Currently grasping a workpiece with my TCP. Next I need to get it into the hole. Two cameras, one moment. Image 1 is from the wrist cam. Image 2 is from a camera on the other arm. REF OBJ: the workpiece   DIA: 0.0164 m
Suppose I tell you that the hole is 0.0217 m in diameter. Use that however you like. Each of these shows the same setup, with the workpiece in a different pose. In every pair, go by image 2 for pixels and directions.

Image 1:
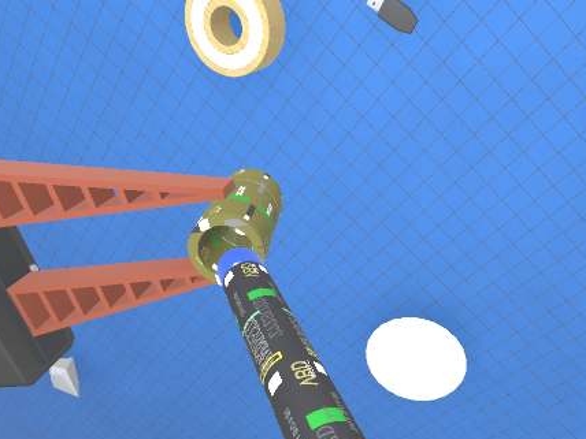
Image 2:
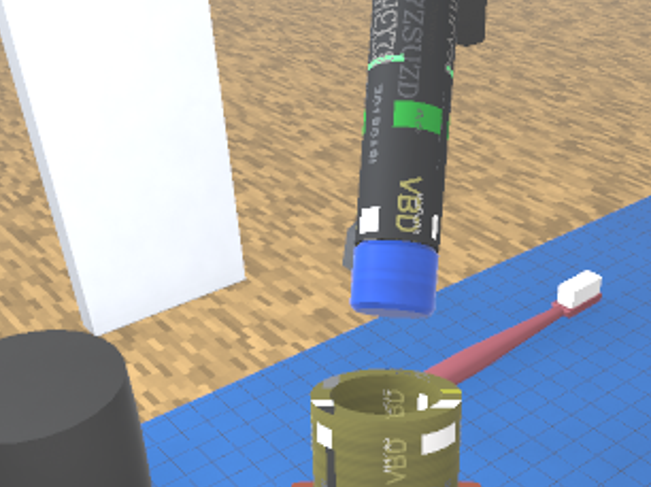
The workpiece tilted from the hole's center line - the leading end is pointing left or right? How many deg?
left, 4°

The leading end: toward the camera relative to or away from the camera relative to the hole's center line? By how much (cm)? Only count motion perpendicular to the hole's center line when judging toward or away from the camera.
away, 0.7 cm

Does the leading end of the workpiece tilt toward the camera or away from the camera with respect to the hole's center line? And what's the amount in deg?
toward, 22°

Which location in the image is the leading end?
[391, 313]

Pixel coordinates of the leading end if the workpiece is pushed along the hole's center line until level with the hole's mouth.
[391, 380]

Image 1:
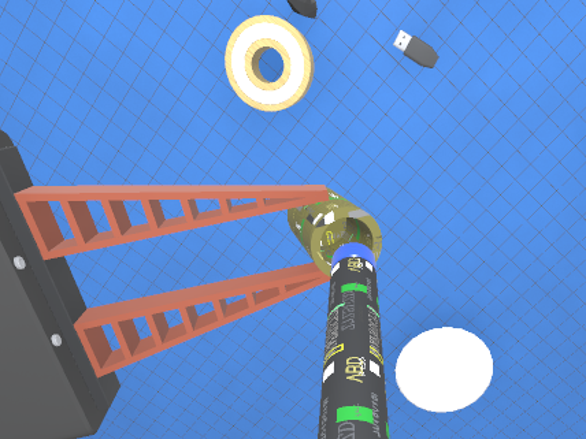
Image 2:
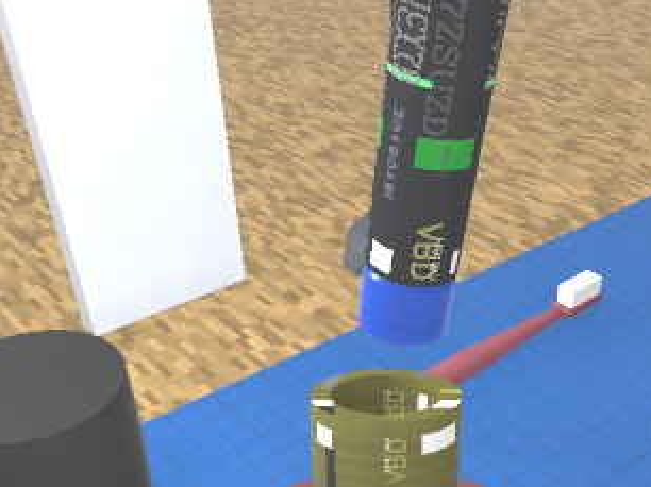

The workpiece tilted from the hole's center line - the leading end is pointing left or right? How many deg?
left, 7°

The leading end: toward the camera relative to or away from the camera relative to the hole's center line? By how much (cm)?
toward, 0.2 cm

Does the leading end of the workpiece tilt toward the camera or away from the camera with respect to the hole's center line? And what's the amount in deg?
away, 16°

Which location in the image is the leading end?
[401, 324]

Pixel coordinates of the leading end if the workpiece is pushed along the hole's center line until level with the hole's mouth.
[401, 396]

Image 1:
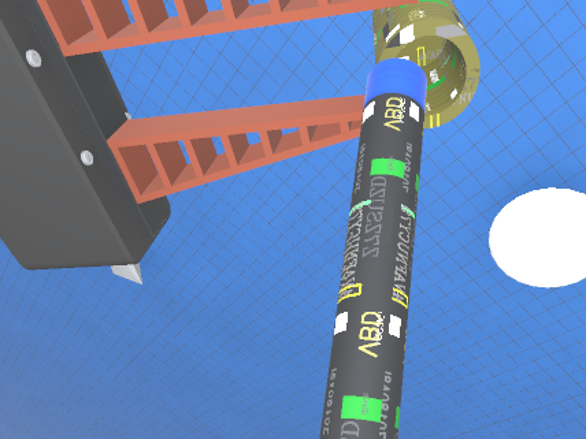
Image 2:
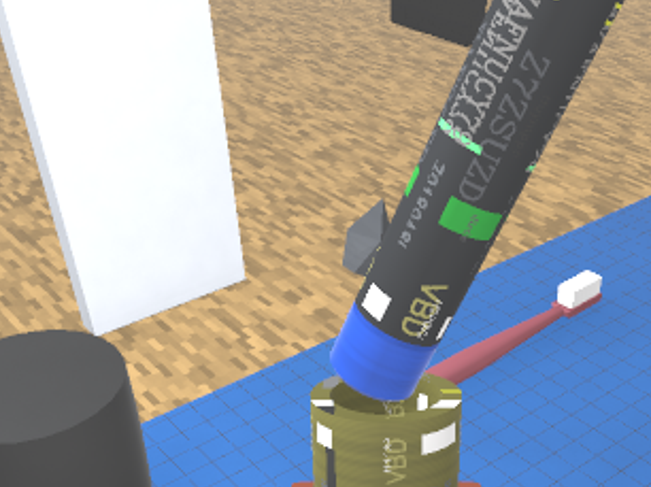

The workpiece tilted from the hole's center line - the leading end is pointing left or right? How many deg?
left, 24°

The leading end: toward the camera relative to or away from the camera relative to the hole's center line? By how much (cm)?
toward, 0.9 cm

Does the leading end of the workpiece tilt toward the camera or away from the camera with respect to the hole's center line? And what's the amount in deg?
away, 11°

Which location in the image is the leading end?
[370, 376]

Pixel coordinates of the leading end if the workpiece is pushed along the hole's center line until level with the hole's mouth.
[370, 410]

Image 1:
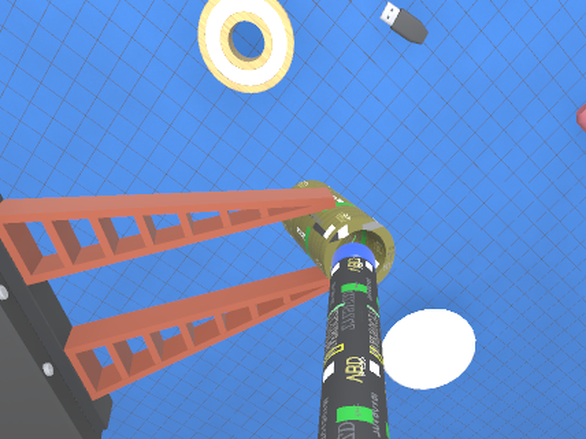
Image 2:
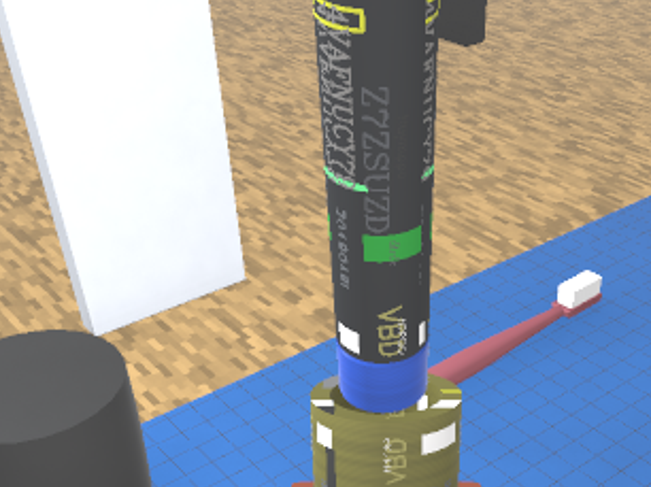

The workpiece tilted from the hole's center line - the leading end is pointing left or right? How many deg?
right, 1°

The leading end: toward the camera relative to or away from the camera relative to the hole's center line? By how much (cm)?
toward, 0.4 cm

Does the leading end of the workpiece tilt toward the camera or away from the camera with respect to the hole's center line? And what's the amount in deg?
away, 22°

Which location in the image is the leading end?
[383, 386]

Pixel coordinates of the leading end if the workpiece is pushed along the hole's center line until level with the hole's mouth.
[383, 400]

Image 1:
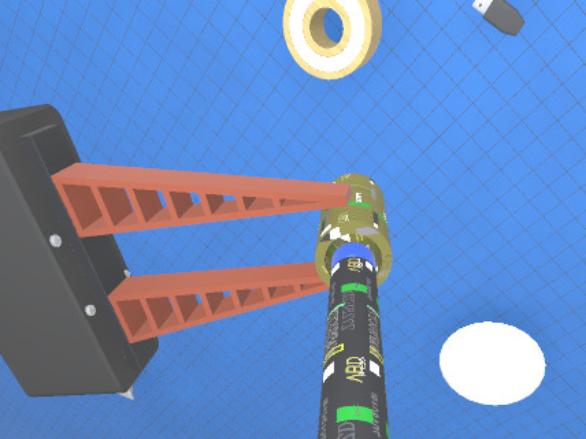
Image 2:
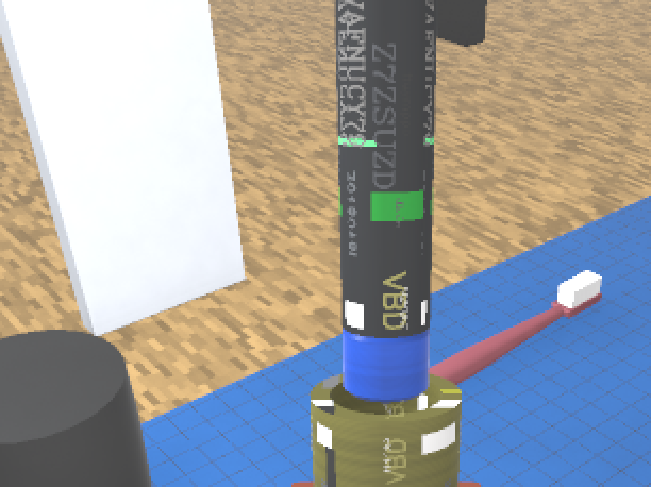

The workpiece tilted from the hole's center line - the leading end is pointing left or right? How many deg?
0°

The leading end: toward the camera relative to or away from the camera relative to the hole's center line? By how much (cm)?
0.0 cm

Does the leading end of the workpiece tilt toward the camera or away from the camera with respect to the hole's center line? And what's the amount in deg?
0°

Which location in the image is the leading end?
[386, 389]

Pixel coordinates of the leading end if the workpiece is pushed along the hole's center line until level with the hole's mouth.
[386, 393]

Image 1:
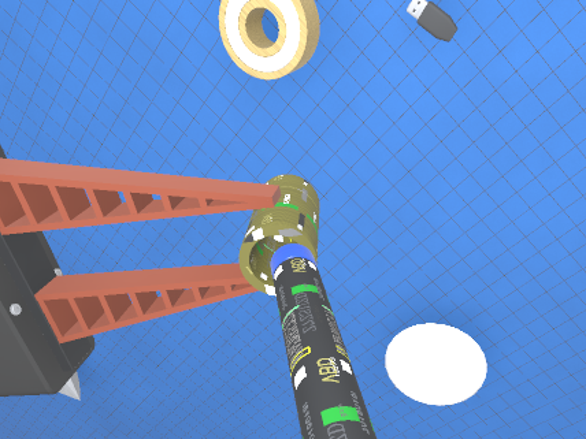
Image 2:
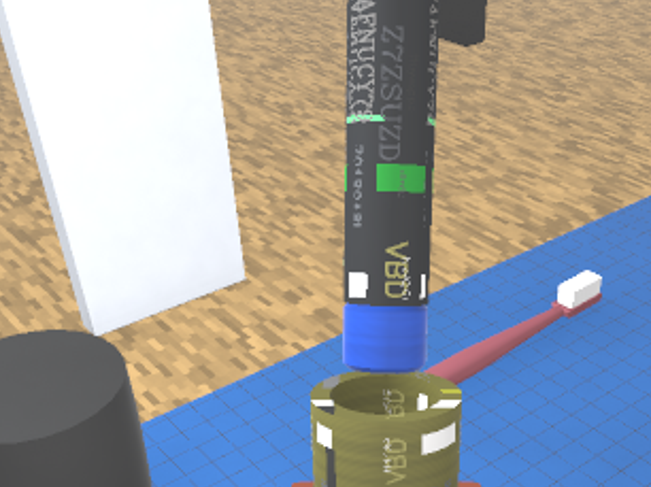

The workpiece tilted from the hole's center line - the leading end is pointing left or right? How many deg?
left, 2°

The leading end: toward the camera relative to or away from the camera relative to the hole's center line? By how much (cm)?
away, 0.6 cm

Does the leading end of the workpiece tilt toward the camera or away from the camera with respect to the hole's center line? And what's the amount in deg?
toward, 10°

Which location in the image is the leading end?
[384, 367]

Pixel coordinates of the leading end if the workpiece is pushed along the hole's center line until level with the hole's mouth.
[384, 383]
